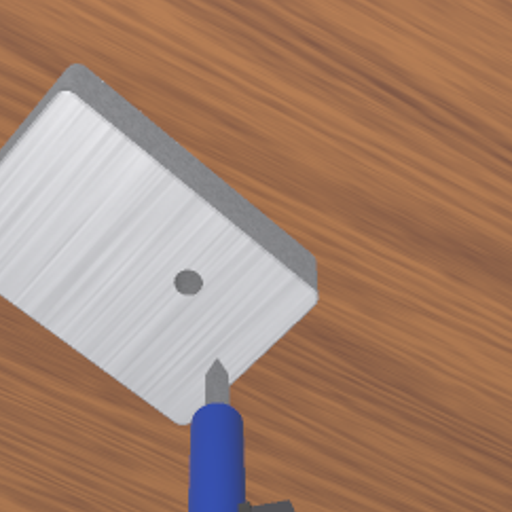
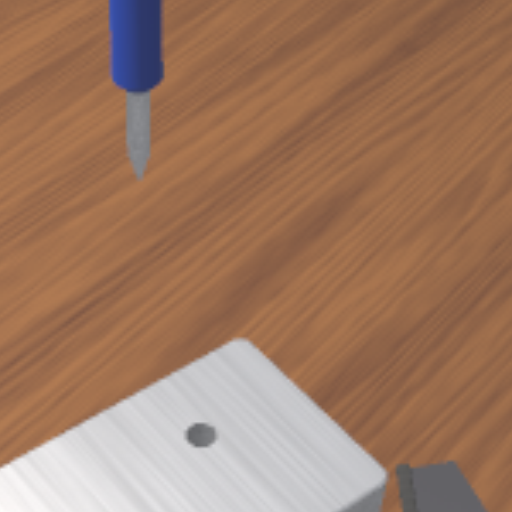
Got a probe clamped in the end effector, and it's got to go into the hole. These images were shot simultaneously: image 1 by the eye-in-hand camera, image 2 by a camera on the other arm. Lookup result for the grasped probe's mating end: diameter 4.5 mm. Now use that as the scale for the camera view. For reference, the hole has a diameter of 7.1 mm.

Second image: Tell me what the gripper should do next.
Swing the probe's back end 2.7 deg to the near side, pivoting on its tip. Shift the probe 14.5 mm right and 12.7 mm to the near side. Then guide it straight in.

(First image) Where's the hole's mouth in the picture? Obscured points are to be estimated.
(188, 282)

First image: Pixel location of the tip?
(217, 359)

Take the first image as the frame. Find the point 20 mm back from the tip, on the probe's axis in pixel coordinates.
(217, 414)

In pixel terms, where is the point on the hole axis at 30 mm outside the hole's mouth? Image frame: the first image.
(180, 344)

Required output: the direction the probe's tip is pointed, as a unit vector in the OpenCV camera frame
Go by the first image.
[0.01, -0.52, 0.85]

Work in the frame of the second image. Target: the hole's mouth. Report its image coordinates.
(201, 435)

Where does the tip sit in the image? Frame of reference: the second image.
(139, 179)

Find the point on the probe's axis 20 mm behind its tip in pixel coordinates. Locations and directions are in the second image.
(137, 93)

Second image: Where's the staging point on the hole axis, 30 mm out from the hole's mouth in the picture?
(206, 345)

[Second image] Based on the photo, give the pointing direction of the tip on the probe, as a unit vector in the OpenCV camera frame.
[-0.04, 0.70, 0.72]

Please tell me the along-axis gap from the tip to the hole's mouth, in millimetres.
63.6 mm

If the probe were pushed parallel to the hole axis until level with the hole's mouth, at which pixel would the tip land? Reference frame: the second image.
(138, 390)

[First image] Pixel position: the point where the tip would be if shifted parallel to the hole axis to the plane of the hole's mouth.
(228, 221)

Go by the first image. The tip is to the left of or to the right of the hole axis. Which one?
Right

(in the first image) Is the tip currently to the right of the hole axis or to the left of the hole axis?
Right
